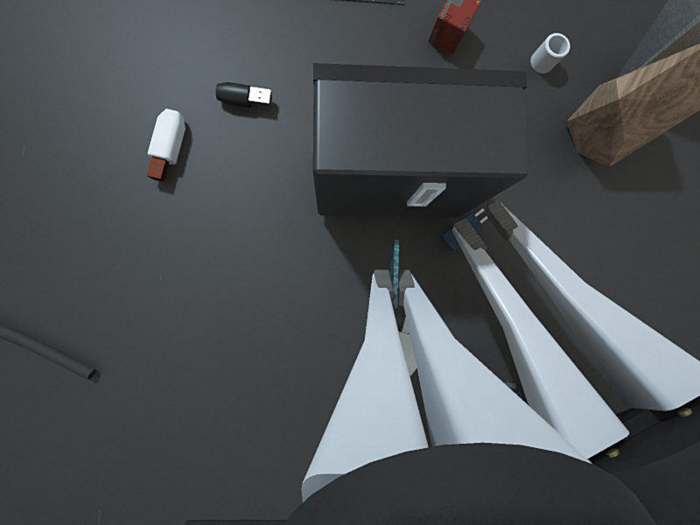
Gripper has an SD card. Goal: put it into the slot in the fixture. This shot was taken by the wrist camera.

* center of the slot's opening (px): [424, 198]
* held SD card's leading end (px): [393, 245]
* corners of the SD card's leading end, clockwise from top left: [394, 239], [399, 239], [392, 250], [389, 250]
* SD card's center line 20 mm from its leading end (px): [392, 285]
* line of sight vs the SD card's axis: 76 deg
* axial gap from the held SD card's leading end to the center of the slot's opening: 19.4 mm
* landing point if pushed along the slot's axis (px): [393, 207]

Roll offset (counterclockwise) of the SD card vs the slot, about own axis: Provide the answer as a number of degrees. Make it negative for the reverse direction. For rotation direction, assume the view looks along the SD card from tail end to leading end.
+4

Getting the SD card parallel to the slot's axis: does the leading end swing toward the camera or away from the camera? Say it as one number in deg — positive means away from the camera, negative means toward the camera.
-6

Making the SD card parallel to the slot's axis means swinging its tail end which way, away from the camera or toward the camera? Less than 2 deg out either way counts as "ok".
away

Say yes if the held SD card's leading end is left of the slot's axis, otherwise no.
yes

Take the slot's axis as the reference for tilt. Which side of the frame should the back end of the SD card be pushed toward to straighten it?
Right

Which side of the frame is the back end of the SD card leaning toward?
Left

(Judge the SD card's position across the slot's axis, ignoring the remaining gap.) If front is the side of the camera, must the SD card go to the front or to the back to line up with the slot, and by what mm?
To the front, 15.9 mm.
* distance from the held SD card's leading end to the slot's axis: 21.8 mm
